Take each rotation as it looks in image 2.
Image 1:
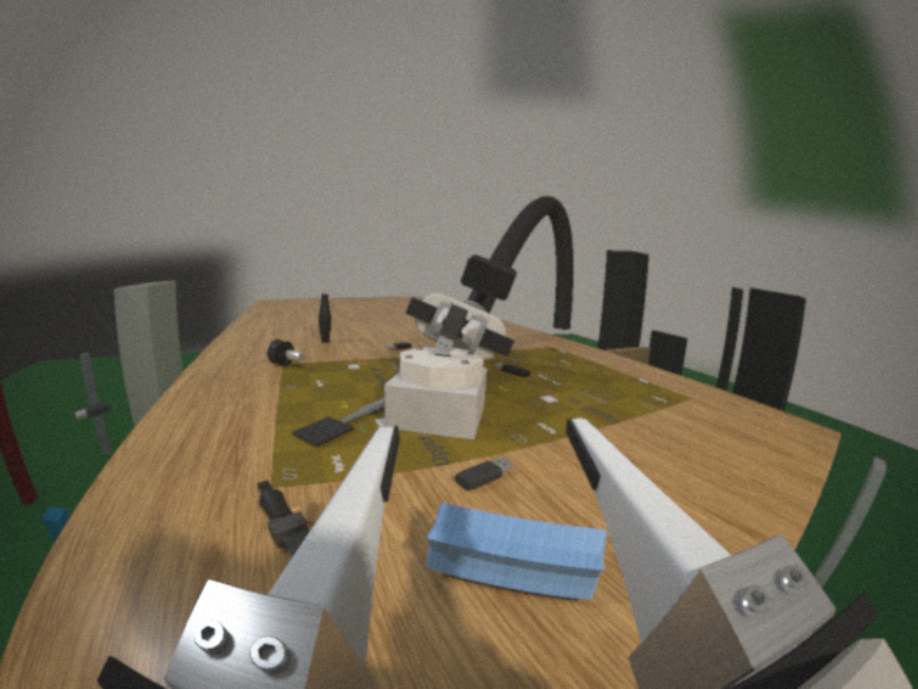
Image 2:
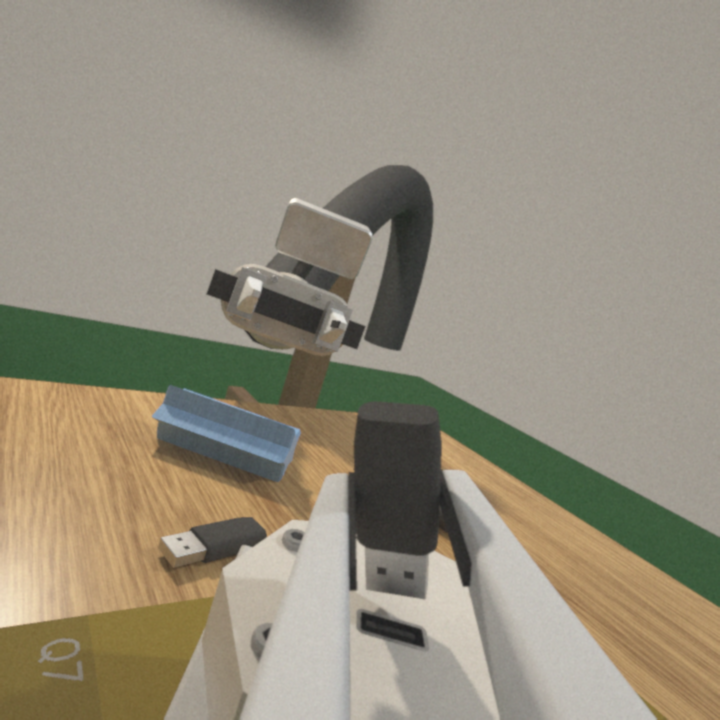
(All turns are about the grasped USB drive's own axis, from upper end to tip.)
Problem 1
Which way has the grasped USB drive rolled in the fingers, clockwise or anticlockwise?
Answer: clockwise

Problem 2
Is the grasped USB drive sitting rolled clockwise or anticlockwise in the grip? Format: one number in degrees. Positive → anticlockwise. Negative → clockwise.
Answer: -14

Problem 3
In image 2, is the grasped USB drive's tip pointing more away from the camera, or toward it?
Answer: away
